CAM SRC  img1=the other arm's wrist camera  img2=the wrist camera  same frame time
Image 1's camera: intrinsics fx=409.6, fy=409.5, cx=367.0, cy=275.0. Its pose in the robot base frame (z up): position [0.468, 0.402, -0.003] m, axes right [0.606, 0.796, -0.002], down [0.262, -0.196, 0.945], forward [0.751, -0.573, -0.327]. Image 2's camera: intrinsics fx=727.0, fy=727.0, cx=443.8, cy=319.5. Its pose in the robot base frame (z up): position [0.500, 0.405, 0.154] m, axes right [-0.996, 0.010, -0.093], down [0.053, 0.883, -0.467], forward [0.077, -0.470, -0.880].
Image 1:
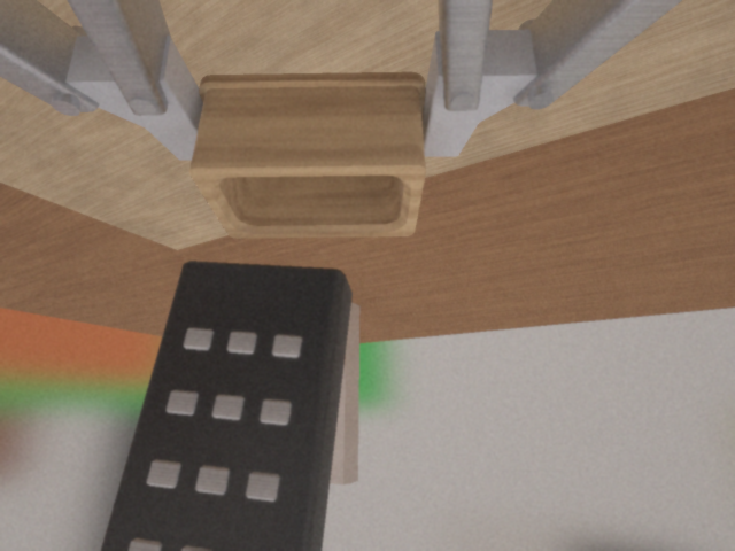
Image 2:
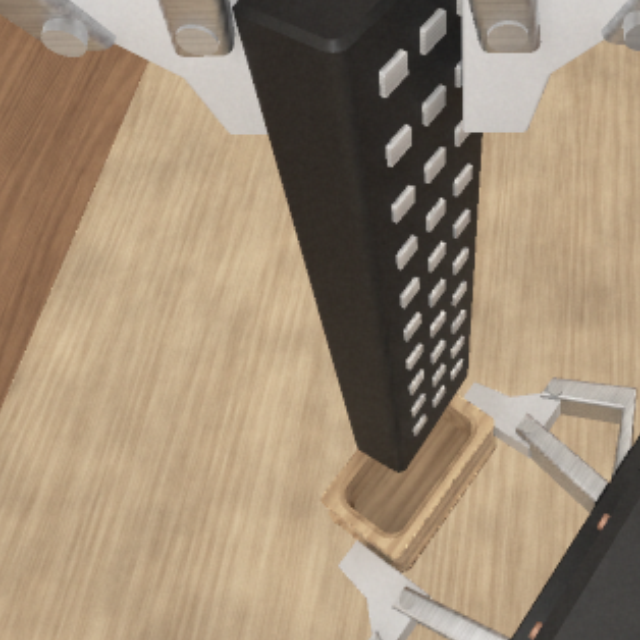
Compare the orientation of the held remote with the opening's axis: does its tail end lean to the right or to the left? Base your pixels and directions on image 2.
Right

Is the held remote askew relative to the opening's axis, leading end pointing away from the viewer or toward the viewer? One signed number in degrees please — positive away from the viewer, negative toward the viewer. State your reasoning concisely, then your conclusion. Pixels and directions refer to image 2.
Leading end at (413, 408)
50 mm back along its center line: (405, 314)
If it were straight, that would be at (398, 338)
The difference has a component of 21.9 px away from the viewer
At about 4.24 px/mm, that's 21.9 / 4.24 = 5.2 mm
Its tail end leans asin(5.2 / 50) = 6° that way, so its leading end points toward the viewer
Answer: -6

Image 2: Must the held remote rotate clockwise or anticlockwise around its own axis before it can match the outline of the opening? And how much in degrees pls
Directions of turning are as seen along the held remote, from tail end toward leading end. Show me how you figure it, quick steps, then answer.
Across its leading end, its midline runs from (392, 396) to (435, 420)
Matched to the opening, that would run from (394, 395) to (434, 422)
So it's rolled about 5° anticlockwise
Answer: Clockwise, 5°

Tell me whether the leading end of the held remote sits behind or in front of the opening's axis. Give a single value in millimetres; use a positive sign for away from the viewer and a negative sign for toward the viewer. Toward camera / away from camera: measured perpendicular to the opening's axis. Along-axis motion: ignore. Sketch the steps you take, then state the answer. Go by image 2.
Image 2: leading end at (413, 408), opening at (409, 459)
Image 1: leading end at (271, 276), opening at (315, 208)
Let g be the gap along the axis, d the offset away from image 2's camera, and s the offset to the right in image 2
s ≈ 4.8 mm
In image 2 it looks 12.8 mm out along the axis: 0.24 g + 0.97 d - 0.04 s = 12.8
In image 1 it looks 16.0 mm out along the axis: 0.83 g + 0.48 d - 0.28 s = 16.0
Solving: g = 15.3 mm, d = 9.6 mm
Answer: 9.6

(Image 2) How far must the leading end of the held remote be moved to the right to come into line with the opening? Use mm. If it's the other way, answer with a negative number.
-4.8

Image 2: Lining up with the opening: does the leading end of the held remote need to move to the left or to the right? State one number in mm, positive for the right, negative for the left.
-4.8

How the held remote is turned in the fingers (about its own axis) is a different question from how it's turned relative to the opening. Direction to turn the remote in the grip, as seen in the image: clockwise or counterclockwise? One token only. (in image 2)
counterclockwise

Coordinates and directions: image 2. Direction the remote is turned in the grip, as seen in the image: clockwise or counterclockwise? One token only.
clockwise
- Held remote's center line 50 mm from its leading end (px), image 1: (221, 530)
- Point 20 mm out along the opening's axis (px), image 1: (310, 287)
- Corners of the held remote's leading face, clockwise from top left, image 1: (185, 260), (340, 268), (350, 291), (214, 283)
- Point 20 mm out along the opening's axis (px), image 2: (403, 441)
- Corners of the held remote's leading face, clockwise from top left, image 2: (425, 350), (466, 372), (401, 472), (357, 446)
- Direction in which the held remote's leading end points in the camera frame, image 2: [0.00, 0.51, 0.86]
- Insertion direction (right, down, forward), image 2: [0.03, 0.41, 0.91]
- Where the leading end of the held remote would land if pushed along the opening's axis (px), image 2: (417, 424)
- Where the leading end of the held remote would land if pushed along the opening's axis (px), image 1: (277, 218)
